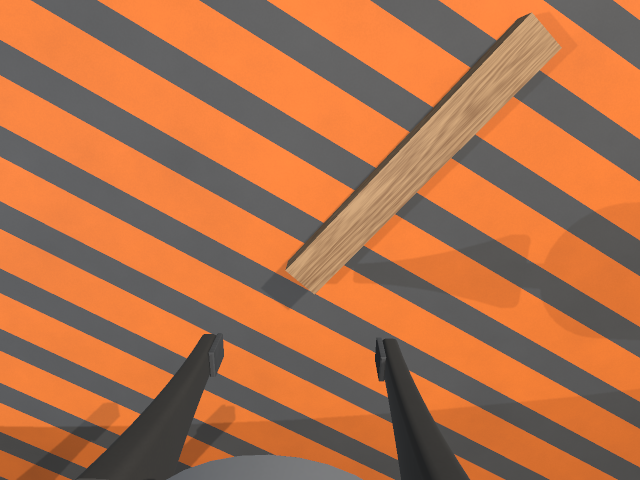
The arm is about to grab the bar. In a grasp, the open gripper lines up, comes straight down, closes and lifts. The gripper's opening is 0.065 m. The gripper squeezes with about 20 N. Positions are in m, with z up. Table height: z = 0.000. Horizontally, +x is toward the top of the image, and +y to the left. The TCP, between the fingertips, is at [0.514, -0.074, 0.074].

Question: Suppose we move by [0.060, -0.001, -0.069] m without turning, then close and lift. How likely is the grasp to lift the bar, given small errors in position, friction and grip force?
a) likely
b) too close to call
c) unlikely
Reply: c

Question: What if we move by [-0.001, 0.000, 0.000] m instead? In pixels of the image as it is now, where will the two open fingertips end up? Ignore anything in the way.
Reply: [223, 346] and [375, 350]

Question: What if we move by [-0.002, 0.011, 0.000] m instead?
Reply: [199, 348] and [350, 352]

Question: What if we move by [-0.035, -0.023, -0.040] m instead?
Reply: [287, 358] and [406, 361]

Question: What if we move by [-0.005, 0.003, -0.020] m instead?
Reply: [227, 329] and [363, 332]

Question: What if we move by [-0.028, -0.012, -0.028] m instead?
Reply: [264, 360] and [390, 364]

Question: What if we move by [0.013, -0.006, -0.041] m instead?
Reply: [253, 278] and [380, 281]

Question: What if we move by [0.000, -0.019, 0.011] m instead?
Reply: [264, 361] and [426, 365]

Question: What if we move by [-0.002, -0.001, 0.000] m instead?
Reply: [226, 347] and [378, 351]
